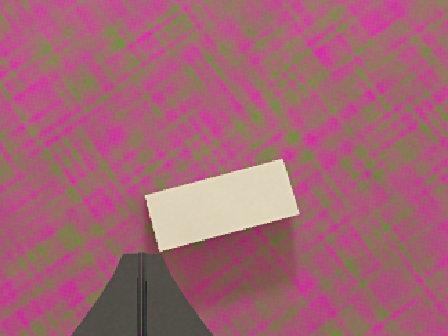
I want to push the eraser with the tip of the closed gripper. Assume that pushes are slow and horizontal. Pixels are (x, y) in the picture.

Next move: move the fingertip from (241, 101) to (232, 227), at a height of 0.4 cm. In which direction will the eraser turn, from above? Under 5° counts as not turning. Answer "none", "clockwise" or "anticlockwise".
clockwise
